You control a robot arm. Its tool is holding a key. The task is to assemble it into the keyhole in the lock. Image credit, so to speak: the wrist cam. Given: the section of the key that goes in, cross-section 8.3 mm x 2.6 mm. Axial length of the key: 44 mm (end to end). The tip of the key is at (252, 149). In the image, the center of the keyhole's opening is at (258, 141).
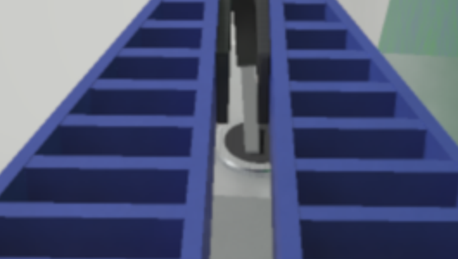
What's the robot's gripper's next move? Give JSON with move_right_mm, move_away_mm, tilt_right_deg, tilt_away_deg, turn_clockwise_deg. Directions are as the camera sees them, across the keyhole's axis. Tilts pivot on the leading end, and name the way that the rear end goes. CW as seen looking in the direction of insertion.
{"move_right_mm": 1.0, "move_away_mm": 7.8, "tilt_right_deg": 5, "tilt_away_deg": 0, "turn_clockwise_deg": 1}
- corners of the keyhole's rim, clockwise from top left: (251, 128), (265, 129), (265, 155), (250, 154)
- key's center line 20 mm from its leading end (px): (248, 64)
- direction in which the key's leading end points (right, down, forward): [0.05, 0.89, 0.46]
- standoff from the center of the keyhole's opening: 3.9 mm
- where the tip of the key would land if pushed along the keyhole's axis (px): (251, 165)
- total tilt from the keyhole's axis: 5°
